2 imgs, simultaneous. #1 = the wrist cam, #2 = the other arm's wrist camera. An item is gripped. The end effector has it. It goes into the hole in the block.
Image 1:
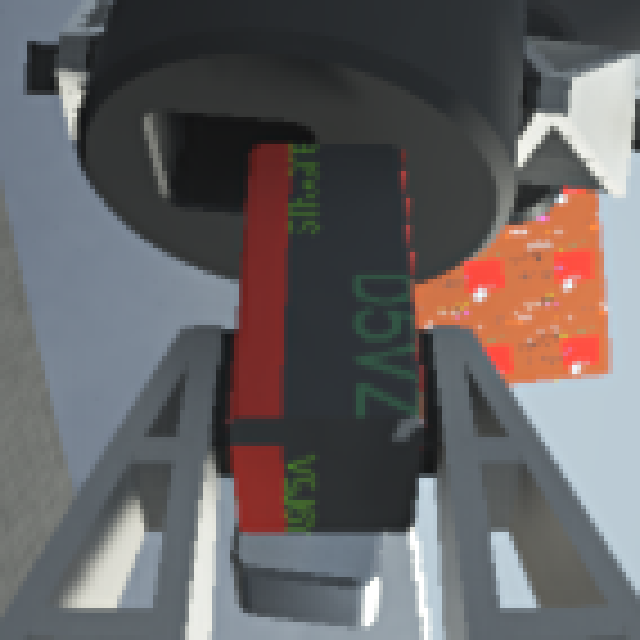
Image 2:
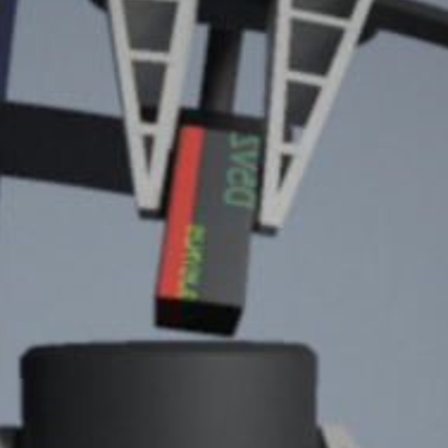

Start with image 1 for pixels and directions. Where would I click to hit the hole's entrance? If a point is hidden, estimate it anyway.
[234, 167]

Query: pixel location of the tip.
[326, 205]

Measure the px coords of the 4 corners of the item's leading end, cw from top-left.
[250, 144], [403, 145], [397, 261], [256, 261]

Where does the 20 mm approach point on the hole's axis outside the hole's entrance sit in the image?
[199, 329]

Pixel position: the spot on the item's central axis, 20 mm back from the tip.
[326, 338]

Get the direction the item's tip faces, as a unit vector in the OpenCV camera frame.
[-0.01, -0.73, 0.69]

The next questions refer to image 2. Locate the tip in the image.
[196, 318]

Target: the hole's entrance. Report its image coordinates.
[135, 345]

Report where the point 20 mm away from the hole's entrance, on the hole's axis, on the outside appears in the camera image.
[134, 232]

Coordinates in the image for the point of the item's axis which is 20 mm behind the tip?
[208, 222]

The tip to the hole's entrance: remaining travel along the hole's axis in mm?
4.8 mm

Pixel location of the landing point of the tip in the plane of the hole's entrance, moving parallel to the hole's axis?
[196, 345]

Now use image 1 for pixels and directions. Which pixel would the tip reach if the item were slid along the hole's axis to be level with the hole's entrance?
[333, 168]

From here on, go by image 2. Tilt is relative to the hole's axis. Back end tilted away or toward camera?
away

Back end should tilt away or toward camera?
toward

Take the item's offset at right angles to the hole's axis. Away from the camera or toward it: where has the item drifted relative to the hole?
Away from it

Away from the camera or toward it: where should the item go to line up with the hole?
Toward it

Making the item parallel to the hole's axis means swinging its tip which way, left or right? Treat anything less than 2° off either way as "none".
Right

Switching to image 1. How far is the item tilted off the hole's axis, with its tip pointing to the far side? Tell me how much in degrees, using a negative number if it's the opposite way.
20

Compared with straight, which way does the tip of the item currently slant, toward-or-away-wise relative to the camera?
Away from the camera

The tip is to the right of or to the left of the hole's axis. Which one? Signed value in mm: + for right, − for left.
10.3

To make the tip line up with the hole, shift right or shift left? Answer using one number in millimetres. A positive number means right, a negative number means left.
-10.3
